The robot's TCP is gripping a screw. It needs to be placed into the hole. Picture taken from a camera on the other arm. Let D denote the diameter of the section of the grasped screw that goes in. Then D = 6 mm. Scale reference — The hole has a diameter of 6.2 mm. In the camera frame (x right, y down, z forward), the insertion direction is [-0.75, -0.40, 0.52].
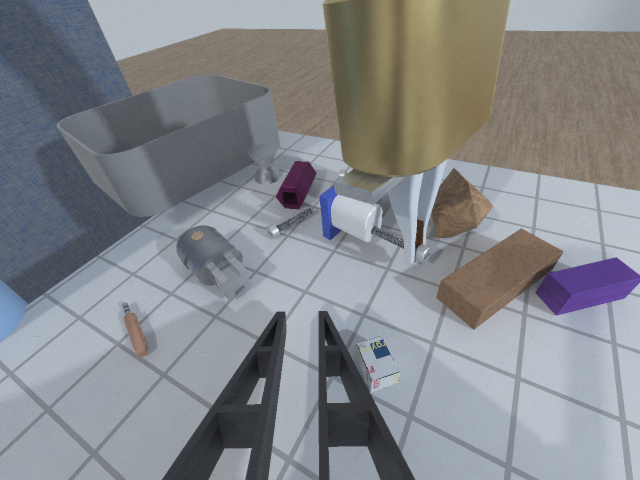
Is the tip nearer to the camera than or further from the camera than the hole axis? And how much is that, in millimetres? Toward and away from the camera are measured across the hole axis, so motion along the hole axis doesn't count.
further, 2.1 mm

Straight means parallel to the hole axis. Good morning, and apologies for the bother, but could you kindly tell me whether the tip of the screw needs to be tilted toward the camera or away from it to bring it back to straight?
Toward

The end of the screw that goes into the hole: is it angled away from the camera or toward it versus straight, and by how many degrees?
Away from the camera, 8°
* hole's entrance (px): [373, 230]
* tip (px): [376, 231]
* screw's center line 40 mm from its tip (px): [423, 253]
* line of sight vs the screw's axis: 59°
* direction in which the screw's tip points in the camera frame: [-0.66, -0.39, 0.64]
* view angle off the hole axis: 66°
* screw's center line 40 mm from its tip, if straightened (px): [426, 254]
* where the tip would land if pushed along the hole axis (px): [374, 230]
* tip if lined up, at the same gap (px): [375, 230]
